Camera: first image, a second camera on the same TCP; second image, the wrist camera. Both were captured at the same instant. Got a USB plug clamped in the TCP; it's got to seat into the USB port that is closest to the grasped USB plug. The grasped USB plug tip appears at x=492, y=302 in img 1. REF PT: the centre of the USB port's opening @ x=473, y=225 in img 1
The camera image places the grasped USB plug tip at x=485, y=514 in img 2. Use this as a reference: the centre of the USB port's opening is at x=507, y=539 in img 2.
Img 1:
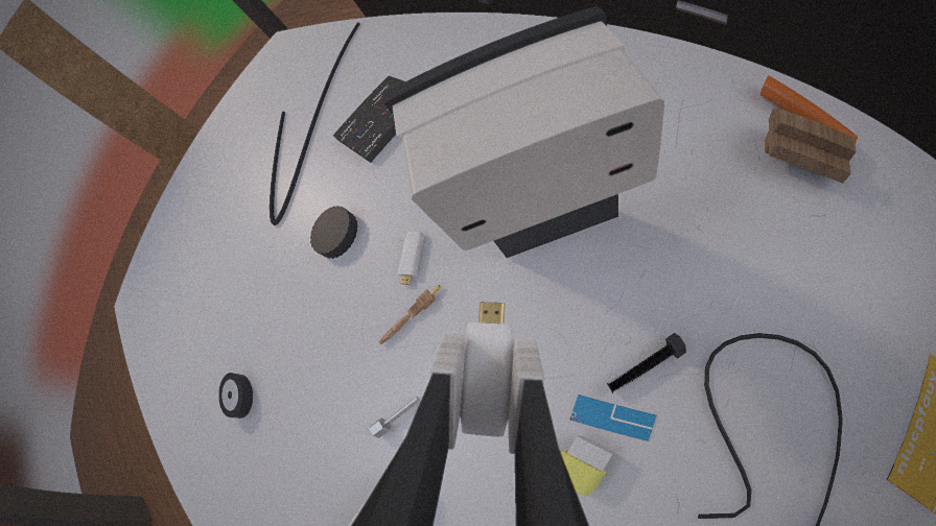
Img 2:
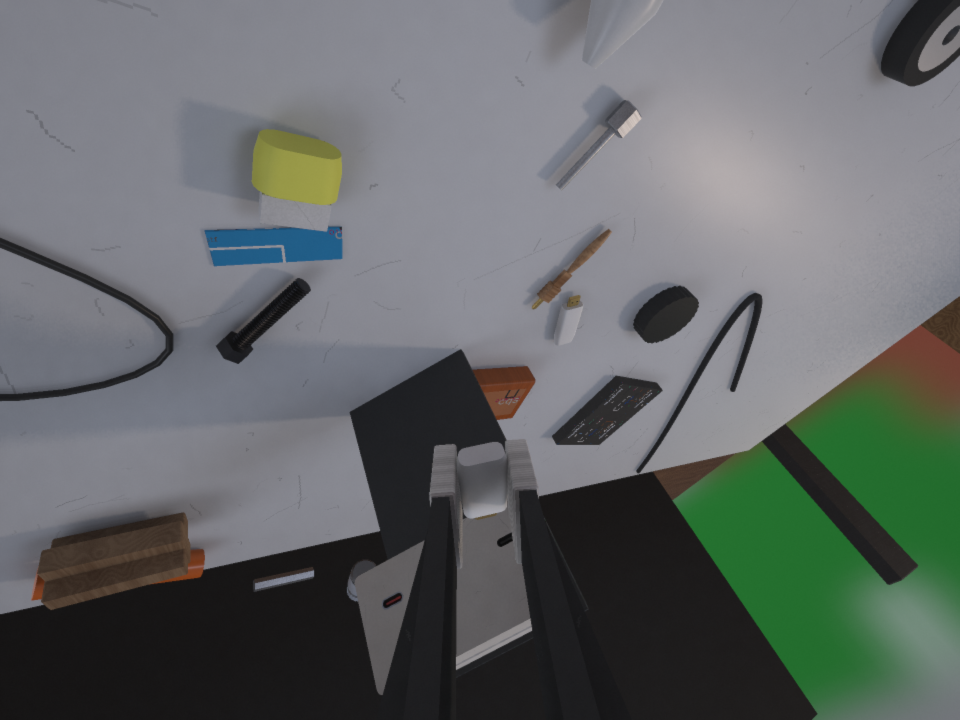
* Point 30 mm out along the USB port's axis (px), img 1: x=495, y=307
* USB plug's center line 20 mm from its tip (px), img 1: x=488, y=365
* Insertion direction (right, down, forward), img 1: [-0.22, -0.88, 0.42]
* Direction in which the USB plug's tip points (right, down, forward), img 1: [0.07, -0.97, 0.25]
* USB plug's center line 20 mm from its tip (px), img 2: x=483, y=489
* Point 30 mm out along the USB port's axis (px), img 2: x=483, y=526
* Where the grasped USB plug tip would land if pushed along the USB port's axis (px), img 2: x=506, y=527
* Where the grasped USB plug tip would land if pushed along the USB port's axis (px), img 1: x=473, y=232
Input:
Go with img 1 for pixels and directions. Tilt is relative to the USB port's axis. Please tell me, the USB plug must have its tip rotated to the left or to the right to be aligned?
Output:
To the left.
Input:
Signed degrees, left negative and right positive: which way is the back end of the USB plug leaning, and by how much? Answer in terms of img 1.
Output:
-18°
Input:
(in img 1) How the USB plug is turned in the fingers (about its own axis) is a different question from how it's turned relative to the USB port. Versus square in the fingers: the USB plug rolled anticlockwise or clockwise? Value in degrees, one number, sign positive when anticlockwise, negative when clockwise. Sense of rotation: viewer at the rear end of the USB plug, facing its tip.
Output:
9
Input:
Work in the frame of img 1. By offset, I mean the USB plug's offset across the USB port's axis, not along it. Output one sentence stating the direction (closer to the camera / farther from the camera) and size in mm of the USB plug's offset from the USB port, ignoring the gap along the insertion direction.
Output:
The USB plug is 4 mm farther from the camera.
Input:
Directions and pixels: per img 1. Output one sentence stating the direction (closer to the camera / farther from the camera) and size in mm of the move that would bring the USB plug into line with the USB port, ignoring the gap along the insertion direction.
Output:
Move it 4 mm closer to the camera.
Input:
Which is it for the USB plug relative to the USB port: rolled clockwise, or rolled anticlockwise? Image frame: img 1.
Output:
Clockwise
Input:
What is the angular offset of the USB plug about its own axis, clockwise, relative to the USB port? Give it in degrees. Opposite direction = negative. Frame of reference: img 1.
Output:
9
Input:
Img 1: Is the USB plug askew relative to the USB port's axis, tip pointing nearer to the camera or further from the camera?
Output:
Nearer
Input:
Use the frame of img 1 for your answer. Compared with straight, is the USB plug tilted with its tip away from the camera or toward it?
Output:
It's tilted with its tip toward the camera.
